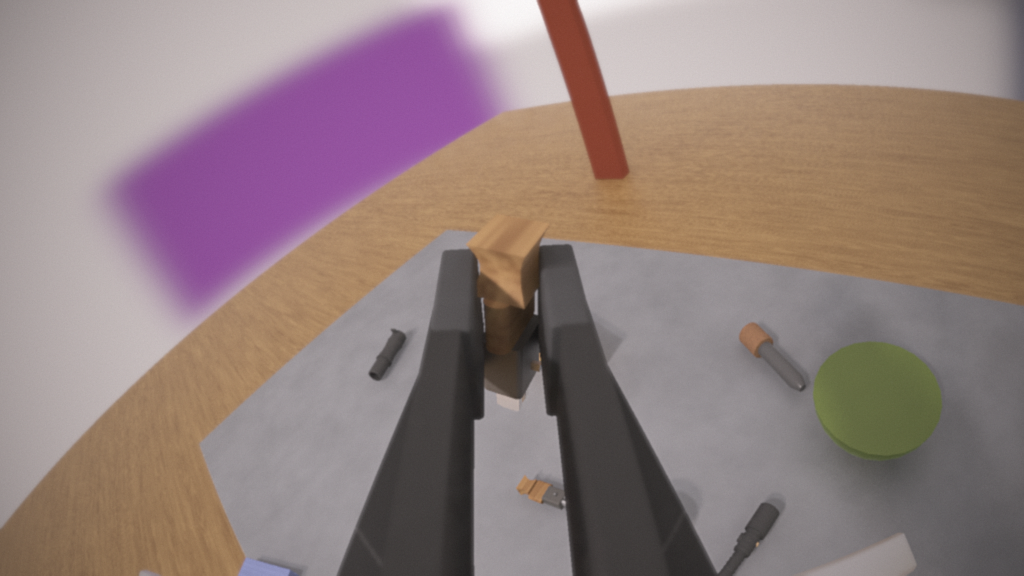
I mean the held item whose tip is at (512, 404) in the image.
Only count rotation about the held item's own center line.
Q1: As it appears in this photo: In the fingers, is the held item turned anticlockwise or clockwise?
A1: clockwise
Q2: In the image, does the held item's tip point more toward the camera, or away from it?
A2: away
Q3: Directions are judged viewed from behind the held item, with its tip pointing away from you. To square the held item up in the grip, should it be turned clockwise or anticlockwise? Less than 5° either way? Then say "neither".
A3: anticlockwise
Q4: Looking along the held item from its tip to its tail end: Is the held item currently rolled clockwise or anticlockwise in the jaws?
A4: anticlockwise
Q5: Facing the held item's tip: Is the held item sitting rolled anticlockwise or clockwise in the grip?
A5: anticlockwise
